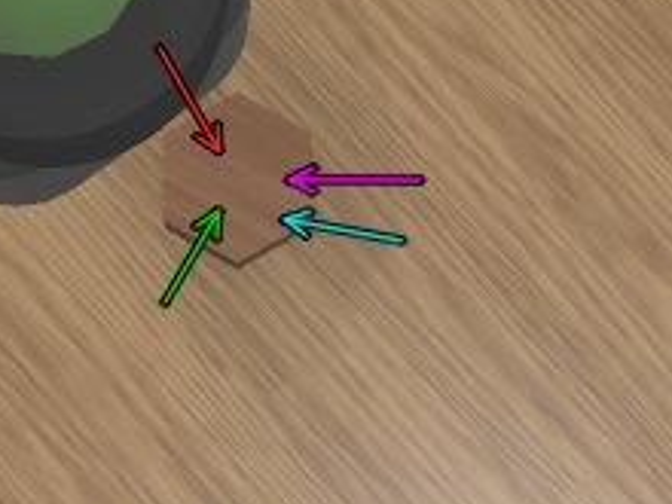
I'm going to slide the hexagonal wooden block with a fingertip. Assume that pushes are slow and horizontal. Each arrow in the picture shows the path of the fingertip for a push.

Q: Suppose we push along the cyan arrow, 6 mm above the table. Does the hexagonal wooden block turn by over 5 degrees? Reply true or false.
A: true
